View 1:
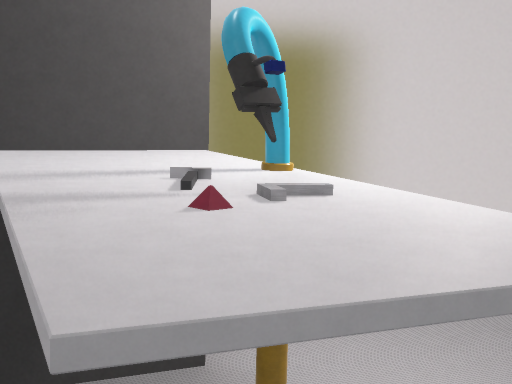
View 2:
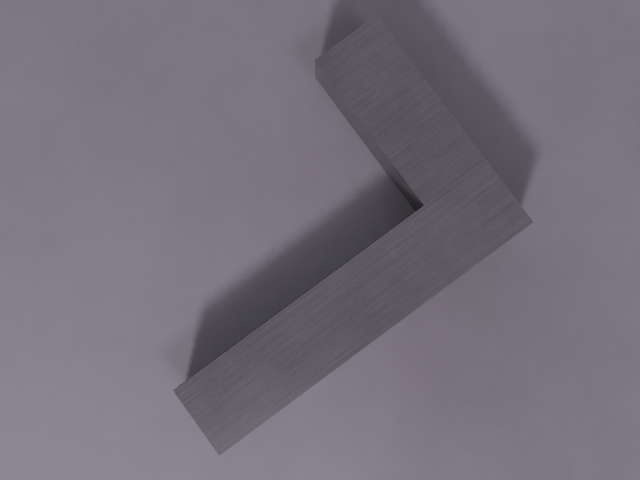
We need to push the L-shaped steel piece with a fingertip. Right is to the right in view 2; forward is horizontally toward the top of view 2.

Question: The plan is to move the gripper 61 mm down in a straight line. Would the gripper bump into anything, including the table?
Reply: No
